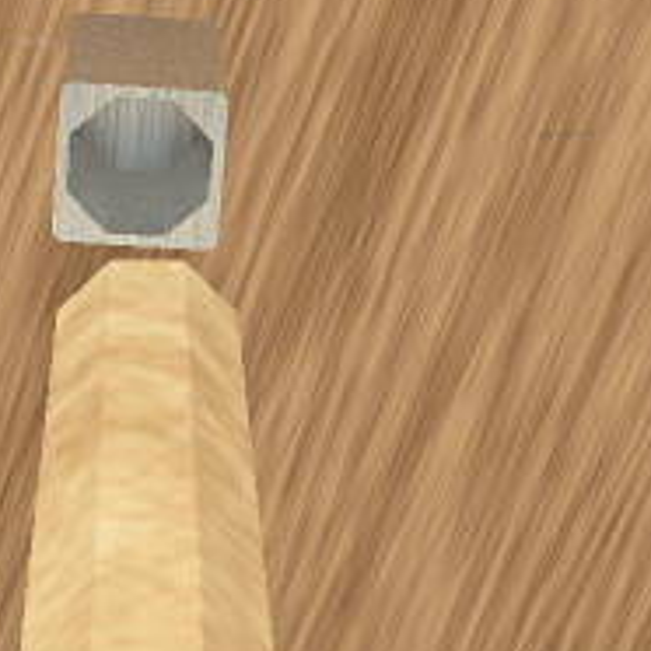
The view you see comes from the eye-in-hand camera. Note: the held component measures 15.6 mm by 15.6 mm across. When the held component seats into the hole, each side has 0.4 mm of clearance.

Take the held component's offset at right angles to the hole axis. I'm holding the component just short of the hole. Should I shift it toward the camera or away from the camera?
I should shift it away from the camera.

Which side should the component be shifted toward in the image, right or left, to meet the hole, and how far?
Left, 1 mm

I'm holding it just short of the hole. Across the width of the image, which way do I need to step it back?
To the left.

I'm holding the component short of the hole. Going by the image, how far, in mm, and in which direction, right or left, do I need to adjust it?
1 mm, left
